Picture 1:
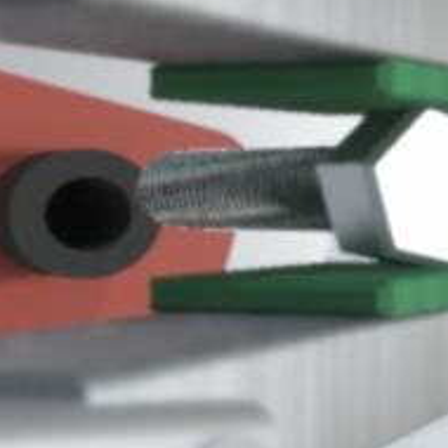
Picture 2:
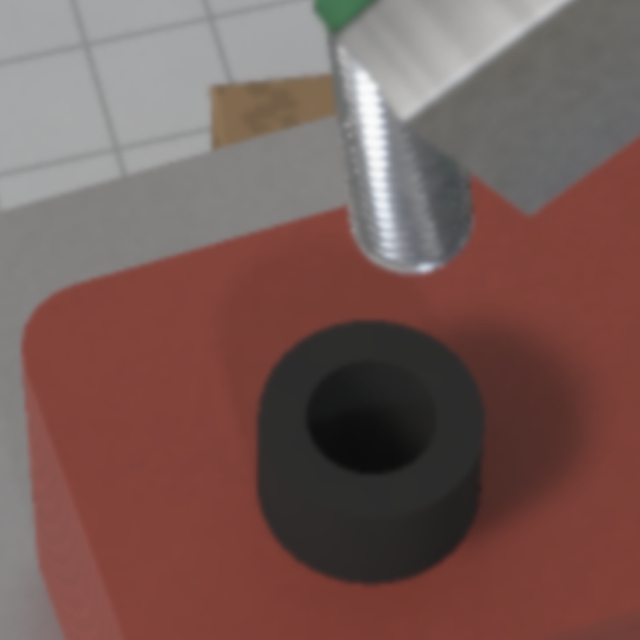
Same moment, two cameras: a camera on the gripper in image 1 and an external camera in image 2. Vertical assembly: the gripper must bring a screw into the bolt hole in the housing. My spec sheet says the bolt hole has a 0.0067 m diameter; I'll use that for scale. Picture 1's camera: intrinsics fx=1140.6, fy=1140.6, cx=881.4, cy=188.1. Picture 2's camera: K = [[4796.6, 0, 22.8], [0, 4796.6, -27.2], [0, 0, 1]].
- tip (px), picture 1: [177, 189]
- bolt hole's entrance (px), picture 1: [89, 214]
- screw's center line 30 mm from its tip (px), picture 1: [411, 188]
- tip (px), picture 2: [412, 221]
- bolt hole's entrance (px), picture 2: [371, 417]
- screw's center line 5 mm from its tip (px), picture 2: [407, 169]
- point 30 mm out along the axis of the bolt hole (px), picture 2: [384, 93]
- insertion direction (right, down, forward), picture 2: [0.04, 0.57, 0.82]
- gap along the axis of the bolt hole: 21.5 mm
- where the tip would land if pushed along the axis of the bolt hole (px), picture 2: [400, 445]
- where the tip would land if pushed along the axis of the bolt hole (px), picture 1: [84, 189]

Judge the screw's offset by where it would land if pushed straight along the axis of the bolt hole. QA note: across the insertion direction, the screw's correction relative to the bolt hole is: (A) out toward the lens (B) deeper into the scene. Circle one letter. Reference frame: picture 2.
B

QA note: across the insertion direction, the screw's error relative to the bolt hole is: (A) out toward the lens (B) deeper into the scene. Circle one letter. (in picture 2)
A

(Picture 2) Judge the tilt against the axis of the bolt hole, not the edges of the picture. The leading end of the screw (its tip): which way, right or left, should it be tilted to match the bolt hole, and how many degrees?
Left, 4°

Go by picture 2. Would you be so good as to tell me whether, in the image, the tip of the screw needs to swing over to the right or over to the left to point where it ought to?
It needs to swing 4° over to the left.

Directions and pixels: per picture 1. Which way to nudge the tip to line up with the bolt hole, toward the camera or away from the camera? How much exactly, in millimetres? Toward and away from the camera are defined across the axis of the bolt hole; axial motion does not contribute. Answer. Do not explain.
away, 0.4 mm
